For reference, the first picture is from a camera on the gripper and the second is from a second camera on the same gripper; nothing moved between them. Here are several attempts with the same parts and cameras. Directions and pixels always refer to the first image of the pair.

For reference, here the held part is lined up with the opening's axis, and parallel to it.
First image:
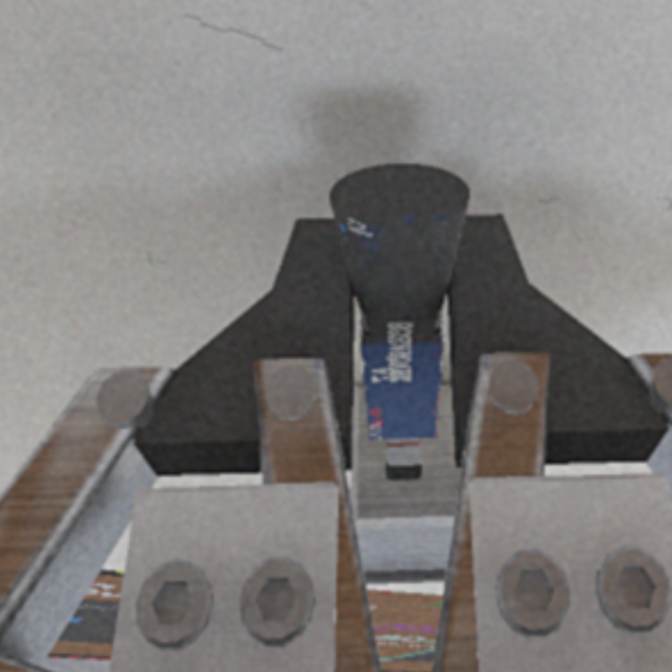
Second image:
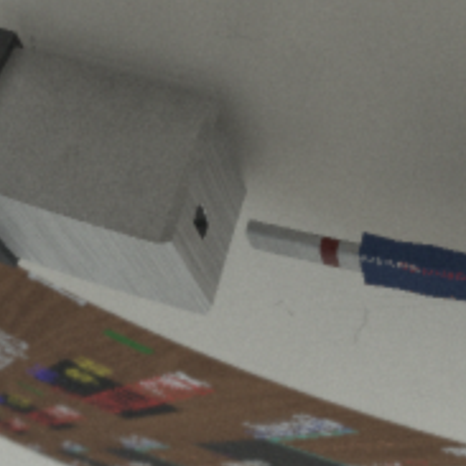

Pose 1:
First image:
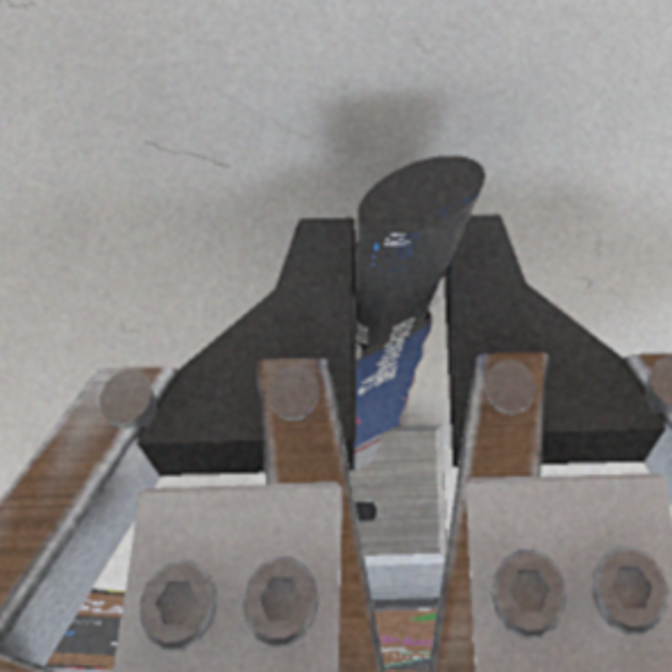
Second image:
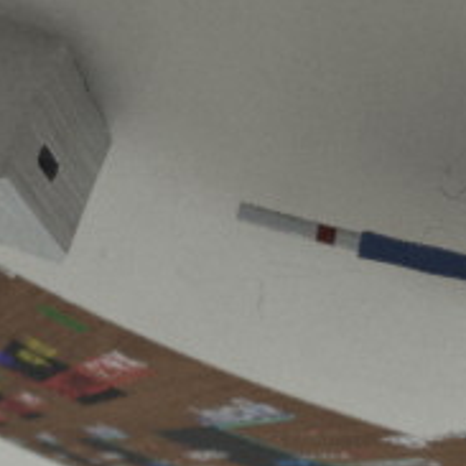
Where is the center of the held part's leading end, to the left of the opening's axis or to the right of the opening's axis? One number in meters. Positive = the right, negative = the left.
0.0008

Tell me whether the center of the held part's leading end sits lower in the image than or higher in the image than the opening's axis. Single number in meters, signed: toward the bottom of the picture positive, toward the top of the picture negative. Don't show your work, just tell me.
-0.0010

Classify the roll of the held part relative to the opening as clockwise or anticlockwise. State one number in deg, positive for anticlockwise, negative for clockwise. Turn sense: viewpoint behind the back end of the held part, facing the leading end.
26

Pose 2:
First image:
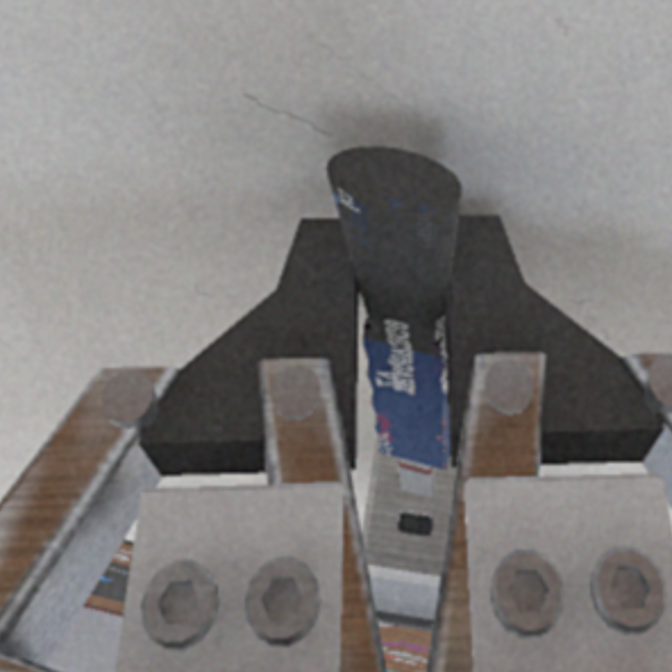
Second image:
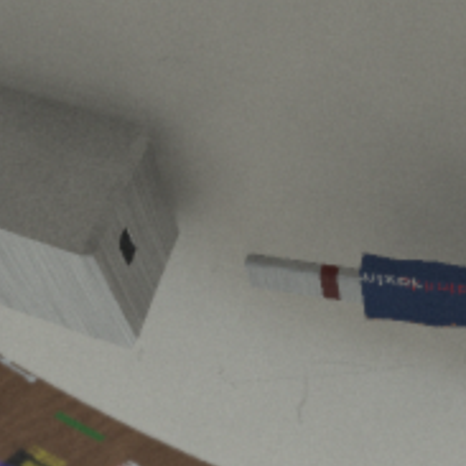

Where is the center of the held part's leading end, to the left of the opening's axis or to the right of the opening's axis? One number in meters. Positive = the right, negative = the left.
0.0003

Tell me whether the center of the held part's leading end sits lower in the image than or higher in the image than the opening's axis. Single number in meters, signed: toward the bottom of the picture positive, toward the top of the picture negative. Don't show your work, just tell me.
-0.0014

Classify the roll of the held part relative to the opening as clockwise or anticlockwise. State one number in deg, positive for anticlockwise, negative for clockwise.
-7

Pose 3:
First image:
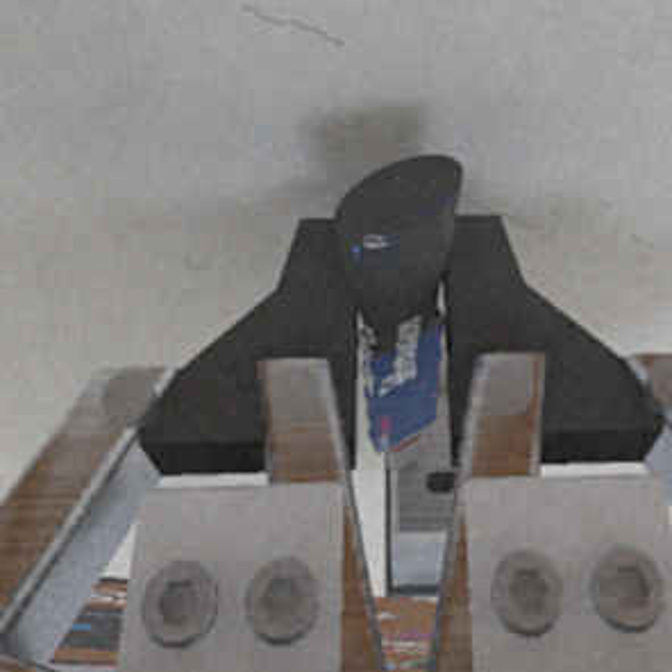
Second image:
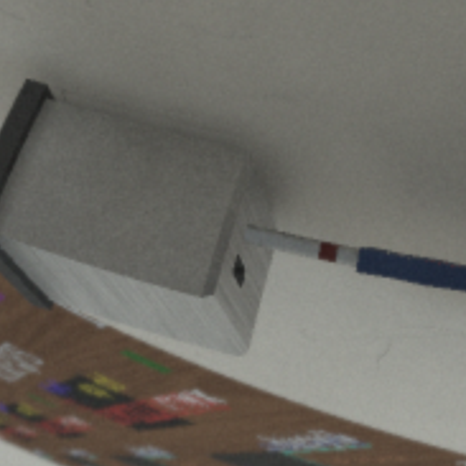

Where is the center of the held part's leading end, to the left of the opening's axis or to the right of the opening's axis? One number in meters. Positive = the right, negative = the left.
-0.0064

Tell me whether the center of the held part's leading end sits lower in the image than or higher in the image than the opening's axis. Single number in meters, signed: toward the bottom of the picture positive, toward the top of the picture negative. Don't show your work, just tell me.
-0.0028

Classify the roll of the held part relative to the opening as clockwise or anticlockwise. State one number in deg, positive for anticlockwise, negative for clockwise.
26
